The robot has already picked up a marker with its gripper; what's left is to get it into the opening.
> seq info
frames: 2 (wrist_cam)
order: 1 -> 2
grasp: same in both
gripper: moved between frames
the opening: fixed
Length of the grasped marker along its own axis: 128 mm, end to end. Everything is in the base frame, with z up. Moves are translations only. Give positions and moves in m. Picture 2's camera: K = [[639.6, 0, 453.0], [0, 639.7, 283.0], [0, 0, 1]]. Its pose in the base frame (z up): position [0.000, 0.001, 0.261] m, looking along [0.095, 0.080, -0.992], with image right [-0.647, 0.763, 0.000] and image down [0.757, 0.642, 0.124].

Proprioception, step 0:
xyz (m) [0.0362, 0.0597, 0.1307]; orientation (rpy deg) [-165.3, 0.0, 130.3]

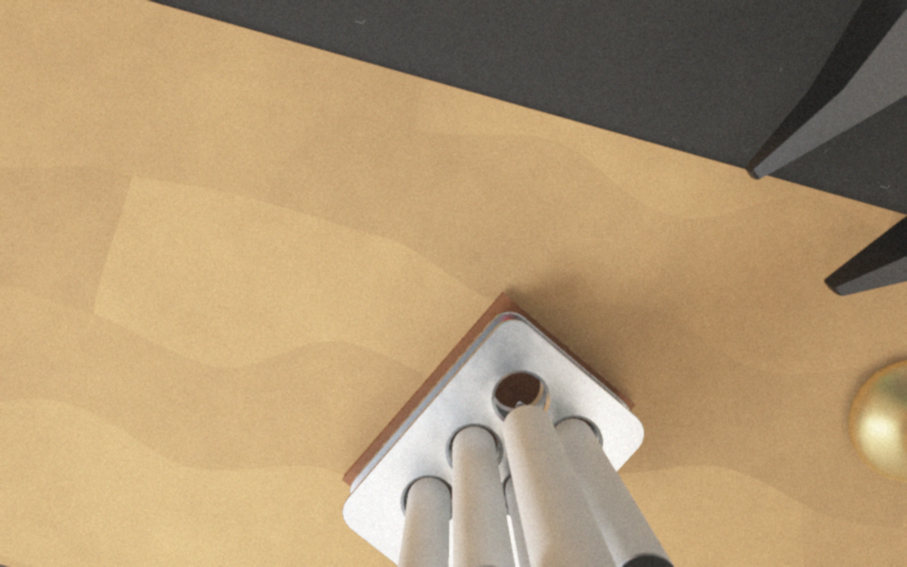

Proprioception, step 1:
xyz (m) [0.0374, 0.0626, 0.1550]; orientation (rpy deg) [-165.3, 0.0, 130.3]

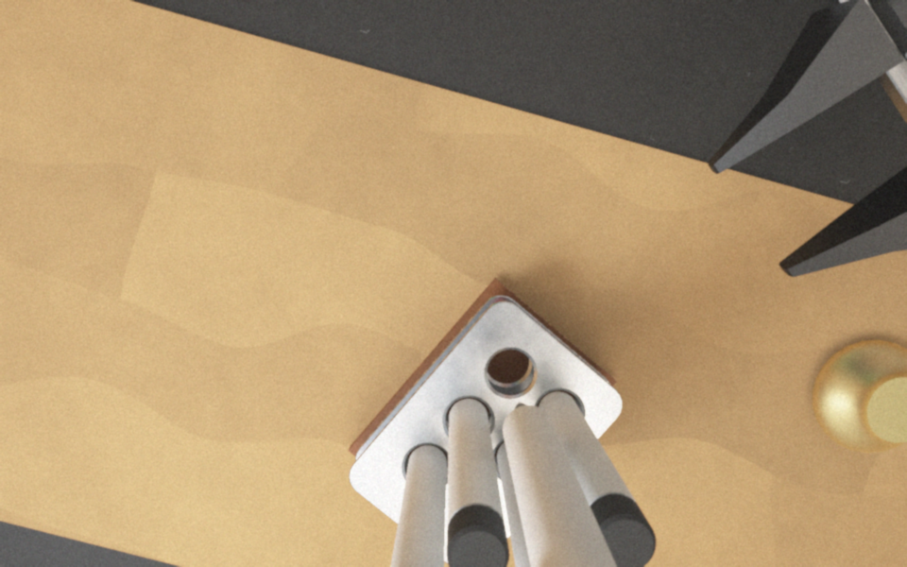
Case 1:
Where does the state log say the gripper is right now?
[0.0374, 0.0626, 0.1550]

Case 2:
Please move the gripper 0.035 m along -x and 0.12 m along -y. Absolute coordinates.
[0.0024, -0.0574, 0.1550]

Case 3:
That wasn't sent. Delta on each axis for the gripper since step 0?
[0.0012, 0.0029, 0.0243]
